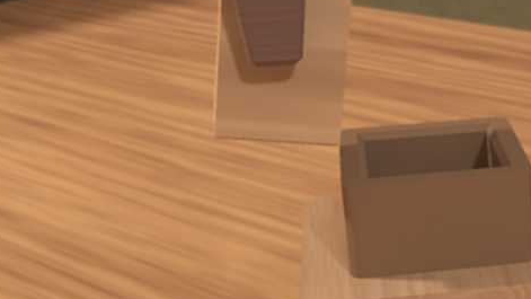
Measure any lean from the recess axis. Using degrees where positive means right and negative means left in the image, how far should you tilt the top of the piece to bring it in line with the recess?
-10°
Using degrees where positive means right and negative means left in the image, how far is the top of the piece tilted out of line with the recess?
10°
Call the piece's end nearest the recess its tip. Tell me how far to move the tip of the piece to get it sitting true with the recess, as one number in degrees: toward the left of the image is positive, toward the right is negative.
-10°
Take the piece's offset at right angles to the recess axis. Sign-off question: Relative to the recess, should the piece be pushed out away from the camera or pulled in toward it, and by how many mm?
Out away from the camera, 2.3 mm
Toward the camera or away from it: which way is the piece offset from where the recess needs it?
Toward
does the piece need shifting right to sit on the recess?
yes
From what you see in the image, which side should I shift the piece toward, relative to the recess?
The right
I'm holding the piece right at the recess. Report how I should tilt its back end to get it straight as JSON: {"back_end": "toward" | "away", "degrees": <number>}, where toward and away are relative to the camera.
{"back_end": "toward", "degrees": 5}
